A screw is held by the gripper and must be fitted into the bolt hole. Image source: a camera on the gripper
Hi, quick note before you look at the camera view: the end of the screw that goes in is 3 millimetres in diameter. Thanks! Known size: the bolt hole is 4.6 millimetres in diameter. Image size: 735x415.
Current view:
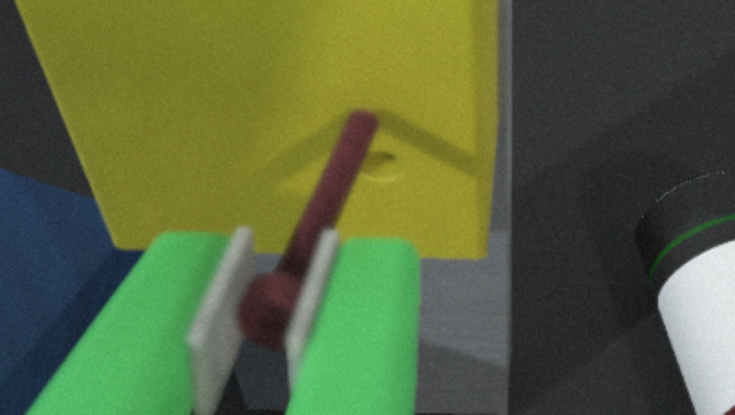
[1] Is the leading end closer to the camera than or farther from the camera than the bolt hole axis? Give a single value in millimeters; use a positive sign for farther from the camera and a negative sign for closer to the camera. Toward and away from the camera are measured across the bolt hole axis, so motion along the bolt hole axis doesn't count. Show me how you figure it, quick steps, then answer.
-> Leading end at (364, 121), bolt hole at (379, 166)
Gap along the axis ≈ 1.4 mm
Pushed straight in, it lands at (366, 109)
Its miss has a component of 55.1 px closer to the camera
Scale that way ≈ 6.32 px/mm
Offset = 55.1 / 6.32 = 8.7 mm
Final answer: -8.7
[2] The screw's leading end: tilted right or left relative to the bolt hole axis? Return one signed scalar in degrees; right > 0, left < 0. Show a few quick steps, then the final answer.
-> Leading end at (364, 121)
20 mm back along its center line: (295, 272)
If it were straight, that would be at (330, 314)
The difference has a component of 41.3 px left
At about 12.76 px/mm, that's 41.3 / 12.76 = 3.2 mm
Its tail end leans asin(3.2 / 20) = 9° that way, so its leading end points right
Final answer: 9
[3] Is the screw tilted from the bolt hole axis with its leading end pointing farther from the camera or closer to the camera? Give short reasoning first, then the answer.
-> If it were straight, the screw would be seen about 52° from end-on
It's seen about 40° from end-on
Its tail end leans 52 - 40 = 12° closer to the camera, so its leading end points farther from the camera
Final answer: Farther
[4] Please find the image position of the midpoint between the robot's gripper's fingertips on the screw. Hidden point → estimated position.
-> (290, 266)
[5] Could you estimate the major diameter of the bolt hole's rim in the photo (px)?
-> 47 px
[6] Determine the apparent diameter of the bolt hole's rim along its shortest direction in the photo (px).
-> 27 px
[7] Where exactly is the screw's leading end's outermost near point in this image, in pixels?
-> (366, 109)
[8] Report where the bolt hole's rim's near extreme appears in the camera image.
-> (381, 153)
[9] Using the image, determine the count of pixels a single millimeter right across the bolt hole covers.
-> 10.3
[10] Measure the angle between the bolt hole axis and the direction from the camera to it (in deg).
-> 54°
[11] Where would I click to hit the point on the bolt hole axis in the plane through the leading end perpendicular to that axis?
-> (377, 178)
